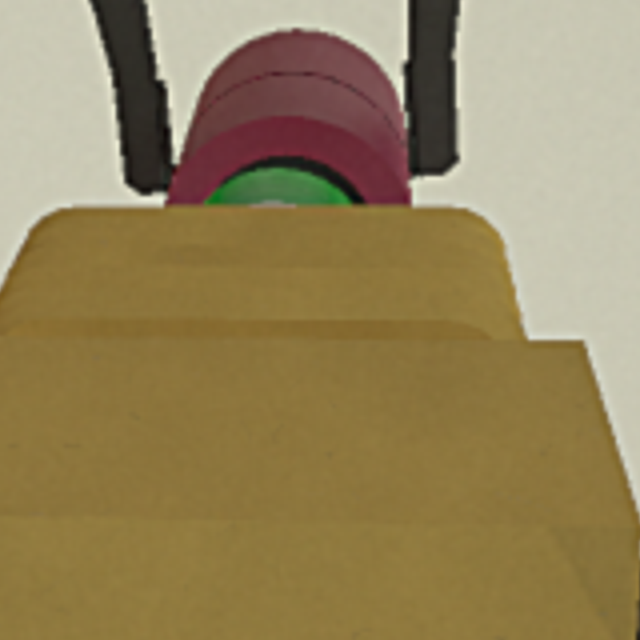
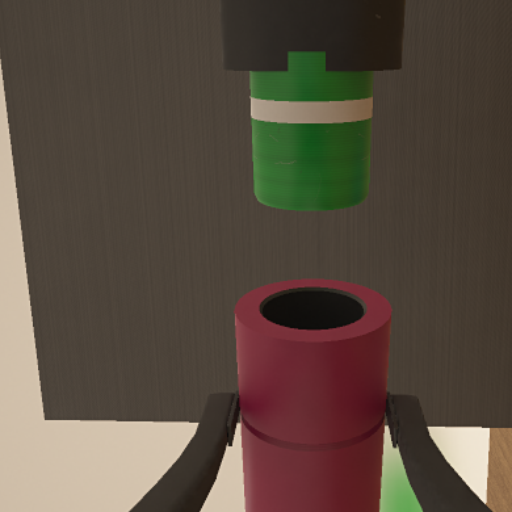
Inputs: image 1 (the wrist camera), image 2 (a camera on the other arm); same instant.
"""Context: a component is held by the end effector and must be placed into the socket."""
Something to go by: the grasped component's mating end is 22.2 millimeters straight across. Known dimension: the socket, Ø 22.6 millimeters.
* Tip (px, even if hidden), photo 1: [278, 254]
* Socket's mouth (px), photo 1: [286, 240]
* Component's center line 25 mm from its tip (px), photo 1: [269, 326]
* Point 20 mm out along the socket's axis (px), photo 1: [281, 289]
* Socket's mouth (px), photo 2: [313, 306]
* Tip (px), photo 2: [311, 197]
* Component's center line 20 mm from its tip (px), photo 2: [311, 88]
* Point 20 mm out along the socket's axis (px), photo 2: [313, 219]
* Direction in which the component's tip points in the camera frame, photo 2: [0.00, 0.91, 0.41]
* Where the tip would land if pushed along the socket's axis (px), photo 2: [311, 319]
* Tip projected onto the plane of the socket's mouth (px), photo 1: [285, 192]
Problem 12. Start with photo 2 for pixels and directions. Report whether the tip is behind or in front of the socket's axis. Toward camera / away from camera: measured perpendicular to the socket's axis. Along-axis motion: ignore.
In front
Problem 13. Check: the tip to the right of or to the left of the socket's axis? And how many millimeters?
0 mm
